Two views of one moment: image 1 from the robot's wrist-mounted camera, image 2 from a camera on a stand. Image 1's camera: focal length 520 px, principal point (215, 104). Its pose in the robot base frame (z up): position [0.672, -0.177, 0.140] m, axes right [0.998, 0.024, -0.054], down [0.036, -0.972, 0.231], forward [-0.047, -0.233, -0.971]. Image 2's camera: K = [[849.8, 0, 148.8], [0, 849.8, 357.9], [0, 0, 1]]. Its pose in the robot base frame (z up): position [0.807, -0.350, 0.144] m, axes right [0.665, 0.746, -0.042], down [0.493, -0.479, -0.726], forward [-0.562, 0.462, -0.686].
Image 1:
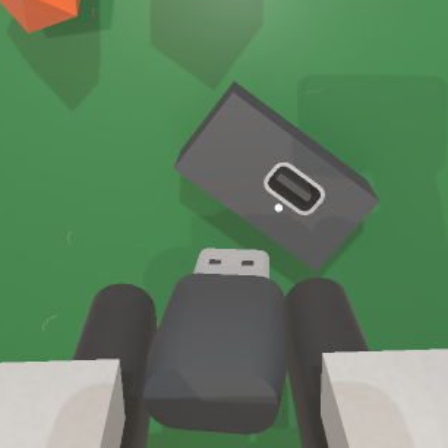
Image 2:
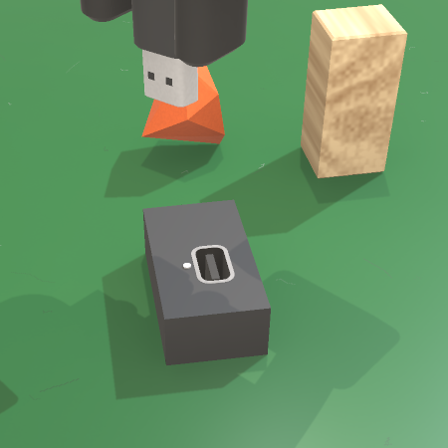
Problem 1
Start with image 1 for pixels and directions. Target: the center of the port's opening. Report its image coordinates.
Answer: (294, 188)

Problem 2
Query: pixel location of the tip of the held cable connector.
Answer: (234, 265)

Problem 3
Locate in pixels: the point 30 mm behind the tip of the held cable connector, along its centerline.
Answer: (213, 380)

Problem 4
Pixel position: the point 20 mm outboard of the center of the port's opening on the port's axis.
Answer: (302, 224)

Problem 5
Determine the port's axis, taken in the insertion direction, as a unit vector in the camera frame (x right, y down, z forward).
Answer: [0.05, -0.23, 0.97]

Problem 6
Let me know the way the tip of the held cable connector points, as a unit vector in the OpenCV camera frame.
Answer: [0.12, -0.18, 0.98]

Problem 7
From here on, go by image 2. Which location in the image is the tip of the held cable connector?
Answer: (171, 97)

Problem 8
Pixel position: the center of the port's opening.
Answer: (212, 263)

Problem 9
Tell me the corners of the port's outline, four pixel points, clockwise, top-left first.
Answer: (194, 249), (222, 246), (231, 278), (202, 281)

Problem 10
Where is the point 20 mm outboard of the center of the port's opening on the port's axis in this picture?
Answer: (213, 195)

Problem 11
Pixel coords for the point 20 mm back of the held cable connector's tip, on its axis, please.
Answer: (167, 6)

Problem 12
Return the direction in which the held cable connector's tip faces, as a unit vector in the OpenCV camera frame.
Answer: [0.05, 0.78, 0.62]

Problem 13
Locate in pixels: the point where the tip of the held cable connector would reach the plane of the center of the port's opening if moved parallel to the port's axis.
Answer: (174, 238)

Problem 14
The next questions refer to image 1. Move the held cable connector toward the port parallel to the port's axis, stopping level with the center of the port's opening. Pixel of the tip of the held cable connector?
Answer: (237, 183)

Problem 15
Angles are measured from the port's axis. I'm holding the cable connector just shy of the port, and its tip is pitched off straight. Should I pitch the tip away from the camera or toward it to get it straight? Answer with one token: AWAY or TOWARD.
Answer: TOWARD

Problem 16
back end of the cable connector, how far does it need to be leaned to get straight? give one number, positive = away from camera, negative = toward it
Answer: +3°

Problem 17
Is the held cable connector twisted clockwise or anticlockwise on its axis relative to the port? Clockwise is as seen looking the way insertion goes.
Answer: anticlockwise

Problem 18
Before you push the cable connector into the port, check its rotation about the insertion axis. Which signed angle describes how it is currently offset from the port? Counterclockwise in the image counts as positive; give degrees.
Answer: +38°

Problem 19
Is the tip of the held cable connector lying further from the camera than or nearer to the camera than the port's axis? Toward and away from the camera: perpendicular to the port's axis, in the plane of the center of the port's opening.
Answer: nearer

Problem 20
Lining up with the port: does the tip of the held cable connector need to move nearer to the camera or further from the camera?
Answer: further

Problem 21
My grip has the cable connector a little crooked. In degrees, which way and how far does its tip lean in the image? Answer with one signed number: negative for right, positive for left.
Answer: -4°
